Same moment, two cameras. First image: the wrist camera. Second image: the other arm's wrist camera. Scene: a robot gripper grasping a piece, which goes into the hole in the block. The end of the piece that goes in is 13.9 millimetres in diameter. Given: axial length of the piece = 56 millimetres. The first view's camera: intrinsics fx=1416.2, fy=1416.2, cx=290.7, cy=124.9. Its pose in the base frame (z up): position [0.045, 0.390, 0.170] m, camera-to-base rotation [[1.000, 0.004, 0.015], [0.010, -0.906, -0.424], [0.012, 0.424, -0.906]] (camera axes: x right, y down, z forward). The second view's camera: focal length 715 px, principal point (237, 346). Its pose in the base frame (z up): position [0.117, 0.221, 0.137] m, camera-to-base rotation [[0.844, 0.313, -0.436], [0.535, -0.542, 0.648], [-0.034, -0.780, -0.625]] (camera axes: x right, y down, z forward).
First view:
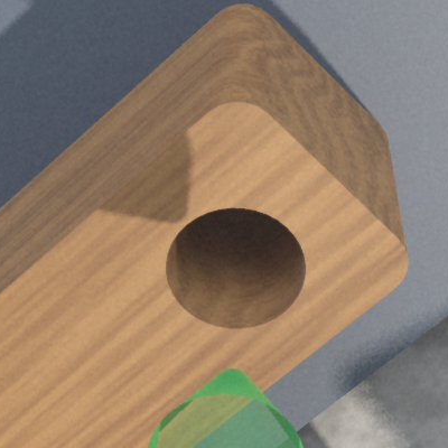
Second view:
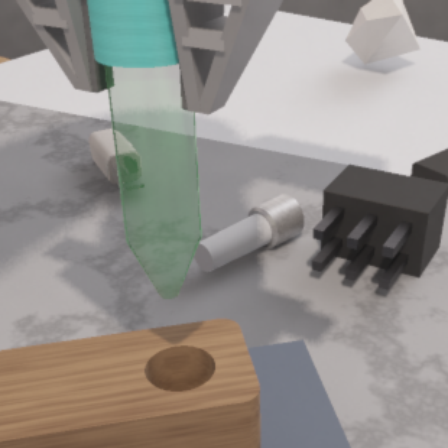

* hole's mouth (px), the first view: (235, 269)
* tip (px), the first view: (232, 384)
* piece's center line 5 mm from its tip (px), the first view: (229, 413)
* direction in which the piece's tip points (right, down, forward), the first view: [0.01, -0.37, 0.93]
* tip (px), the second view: (169, 294)
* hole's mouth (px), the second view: (180, 367)
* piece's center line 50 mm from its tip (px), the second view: (144, 16)
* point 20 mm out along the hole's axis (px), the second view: (171, 289)
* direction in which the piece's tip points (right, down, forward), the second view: [0.02, 0.81, 0.58]
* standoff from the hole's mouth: 19.5 mm
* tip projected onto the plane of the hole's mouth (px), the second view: (177, 370)
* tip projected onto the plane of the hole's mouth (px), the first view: (236, 277)

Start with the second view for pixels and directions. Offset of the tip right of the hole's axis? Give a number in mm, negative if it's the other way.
-0.6

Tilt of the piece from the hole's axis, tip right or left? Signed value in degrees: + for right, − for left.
-1

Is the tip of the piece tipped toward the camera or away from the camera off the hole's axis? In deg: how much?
toward, 3°

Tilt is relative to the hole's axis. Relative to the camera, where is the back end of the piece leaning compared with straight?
Away from the camera

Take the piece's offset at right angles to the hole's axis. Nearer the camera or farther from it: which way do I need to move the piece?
Farther from it.

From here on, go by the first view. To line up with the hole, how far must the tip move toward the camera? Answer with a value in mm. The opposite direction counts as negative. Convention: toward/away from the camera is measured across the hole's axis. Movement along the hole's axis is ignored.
1.0
